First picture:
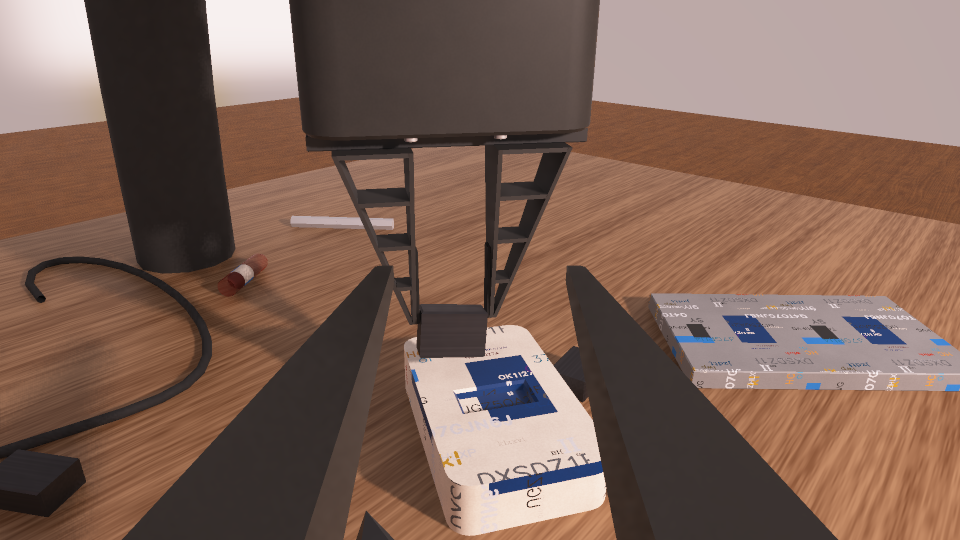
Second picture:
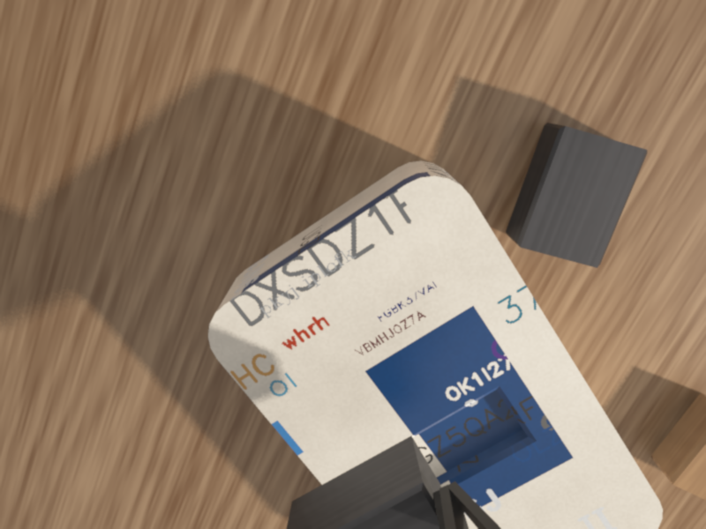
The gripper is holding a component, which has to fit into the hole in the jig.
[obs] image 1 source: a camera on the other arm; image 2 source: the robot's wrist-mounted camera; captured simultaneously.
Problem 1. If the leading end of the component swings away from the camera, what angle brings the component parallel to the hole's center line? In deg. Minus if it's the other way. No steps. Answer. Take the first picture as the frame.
+10
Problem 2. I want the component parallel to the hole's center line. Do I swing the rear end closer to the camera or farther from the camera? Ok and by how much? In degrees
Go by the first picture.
Closer, 10 deg
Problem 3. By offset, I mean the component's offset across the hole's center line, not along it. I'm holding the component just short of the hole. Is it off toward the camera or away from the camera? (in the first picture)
It's off away from the camera.
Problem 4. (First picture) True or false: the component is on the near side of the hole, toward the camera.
False
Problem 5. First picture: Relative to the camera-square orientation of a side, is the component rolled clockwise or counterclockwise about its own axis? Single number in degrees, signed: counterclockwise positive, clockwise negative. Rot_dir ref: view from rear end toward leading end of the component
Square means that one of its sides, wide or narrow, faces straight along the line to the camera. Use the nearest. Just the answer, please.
+11
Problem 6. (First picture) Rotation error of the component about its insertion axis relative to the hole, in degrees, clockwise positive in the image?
+4
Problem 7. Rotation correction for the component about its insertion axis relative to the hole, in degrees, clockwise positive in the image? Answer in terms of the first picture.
-4
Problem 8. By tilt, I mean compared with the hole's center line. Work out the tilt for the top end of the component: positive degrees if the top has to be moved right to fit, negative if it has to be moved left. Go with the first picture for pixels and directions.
-3°
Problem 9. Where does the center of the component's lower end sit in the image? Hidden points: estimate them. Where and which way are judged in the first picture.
(450, 353)
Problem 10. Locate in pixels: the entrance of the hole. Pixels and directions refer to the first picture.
(495, 395)
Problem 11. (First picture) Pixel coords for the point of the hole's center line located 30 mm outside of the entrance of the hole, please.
(496, 337)
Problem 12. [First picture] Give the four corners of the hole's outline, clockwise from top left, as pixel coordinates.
(456, 391), (523, 380), (535, 400), (464, 411)
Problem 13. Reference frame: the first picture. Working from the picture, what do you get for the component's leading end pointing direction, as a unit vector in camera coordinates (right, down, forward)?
[-0.07, 0.97, 0.23]
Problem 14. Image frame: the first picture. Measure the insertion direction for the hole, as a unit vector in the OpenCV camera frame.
[-0.01, 0.92, 0.40]
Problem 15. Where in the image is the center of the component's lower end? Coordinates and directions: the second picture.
(365, 490)
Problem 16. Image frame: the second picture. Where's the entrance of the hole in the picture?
(455, 449)
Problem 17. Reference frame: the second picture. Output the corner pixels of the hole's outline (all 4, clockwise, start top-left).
(381, 458), (497, 392), (529, 439), (416, 502)
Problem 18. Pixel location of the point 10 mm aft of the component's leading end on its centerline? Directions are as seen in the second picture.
(366, 516)
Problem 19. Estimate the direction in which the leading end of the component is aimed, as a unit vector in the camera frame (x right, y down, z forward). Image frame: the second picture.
[0.00, -0.12, 0.99]
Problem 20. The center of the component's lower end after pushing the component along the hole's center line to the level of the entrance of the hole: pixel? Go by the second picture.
(364, 443)
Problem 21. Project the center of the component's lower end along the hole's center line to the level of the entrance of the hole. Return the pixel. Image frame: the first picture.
(450, 384)
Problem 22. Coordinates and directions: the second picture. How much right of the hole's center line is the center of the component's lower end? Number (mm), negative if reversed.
-22
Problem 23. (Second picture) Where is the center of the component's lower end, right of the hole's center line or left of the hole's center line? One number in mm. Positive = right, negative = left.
-22
